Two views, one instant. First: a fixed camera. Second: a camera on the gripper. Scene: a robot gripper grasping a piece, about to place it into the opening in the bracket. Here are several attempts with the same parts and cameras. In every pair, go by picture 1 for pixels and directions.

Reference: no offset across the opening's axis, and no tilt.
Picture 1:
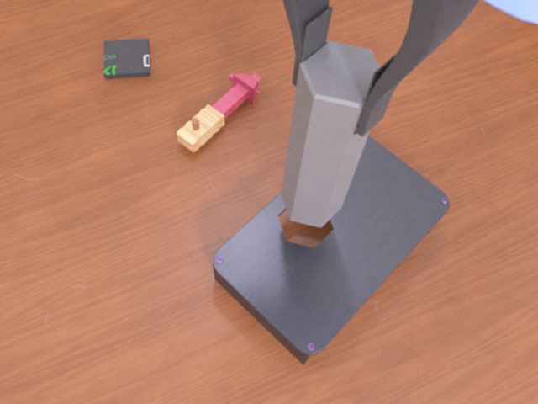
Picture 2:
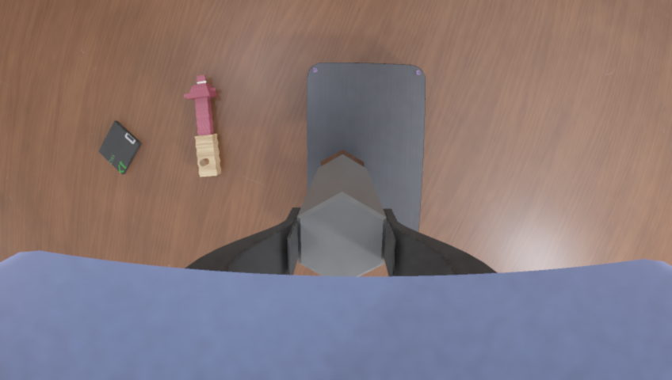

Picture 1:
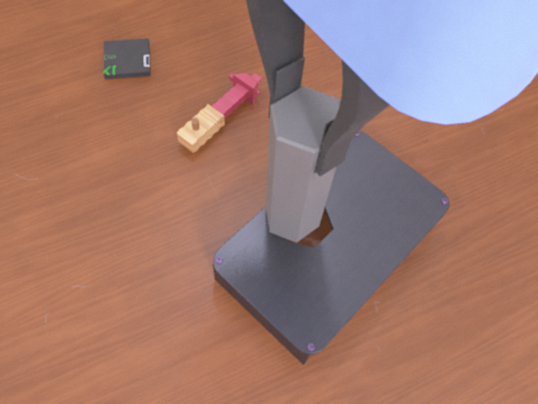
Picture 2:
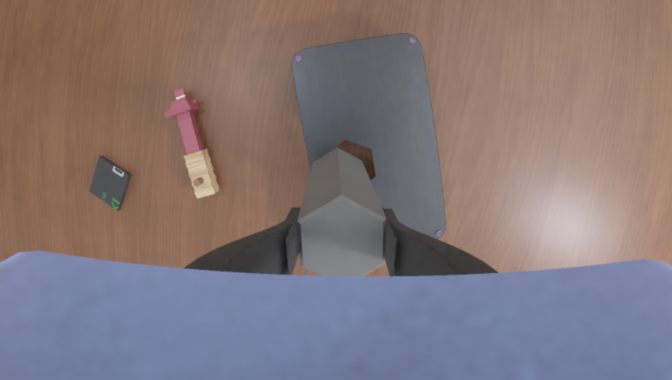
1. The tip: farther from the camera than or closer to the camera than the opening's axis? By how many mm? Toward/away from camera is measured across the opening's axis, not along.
Farther, 1 mm
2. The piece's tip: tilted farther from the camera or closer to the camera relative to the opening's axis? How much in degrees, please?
Farther, 3 degrees
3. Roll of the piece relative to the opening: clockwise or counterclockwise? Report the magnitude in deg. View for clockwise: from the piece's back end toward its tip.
Clockwise, 9 degrees
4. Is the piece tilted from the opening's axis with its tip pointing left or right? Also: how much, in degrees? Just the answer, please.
Right, 1 degree
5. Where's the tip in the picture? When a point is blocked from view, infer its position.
(292,216)

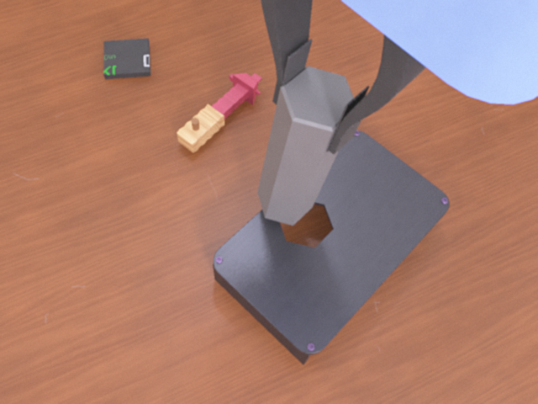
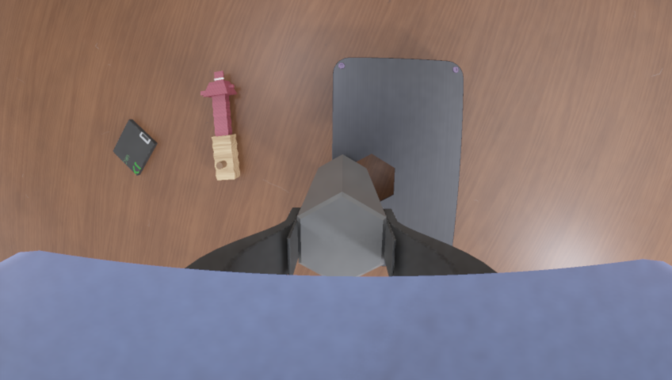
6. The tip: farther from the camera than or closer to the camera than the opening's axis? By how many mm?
Farther, 9 mm
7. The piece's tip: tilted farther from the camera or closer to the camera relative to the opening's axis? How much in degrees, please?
Farther, 2 degrees
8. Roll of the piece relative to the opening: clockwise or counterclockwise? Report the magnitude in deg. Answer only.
0 degrees
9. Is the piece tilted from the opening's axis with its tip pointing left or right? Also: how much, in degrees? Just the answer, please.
Left, 4 degrees
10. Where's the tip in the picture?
(284,200)

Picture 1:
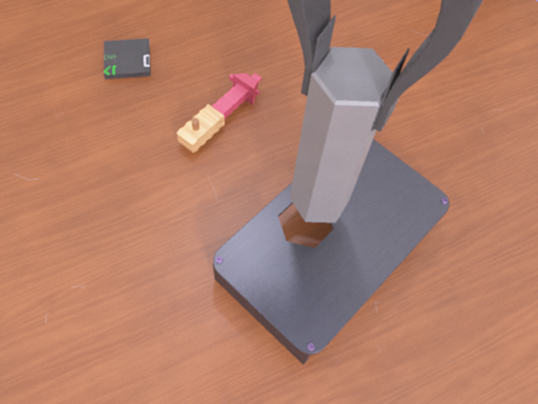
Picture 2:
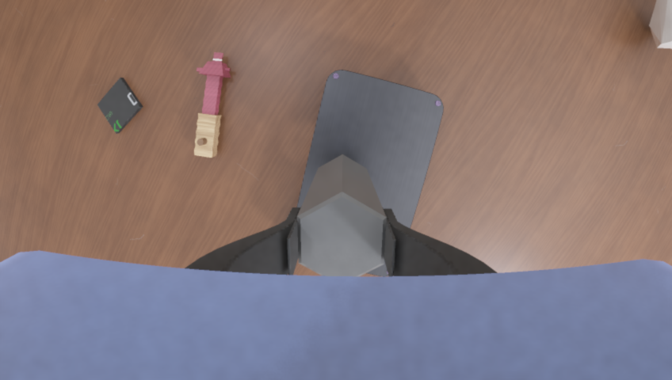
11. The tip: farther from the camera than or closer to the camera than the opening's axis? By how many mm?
Farther, 6 mm
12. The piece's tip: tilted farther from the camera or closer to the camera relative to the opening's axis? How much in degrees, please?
0 degrees
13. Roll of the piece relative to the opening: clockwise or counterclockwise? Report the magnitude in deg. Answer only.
Counterclockwise, 13 degrees
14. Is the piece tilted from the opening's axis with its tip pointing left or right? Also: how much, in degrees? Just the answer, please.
0 degrees
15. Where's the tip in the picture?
(319,199)
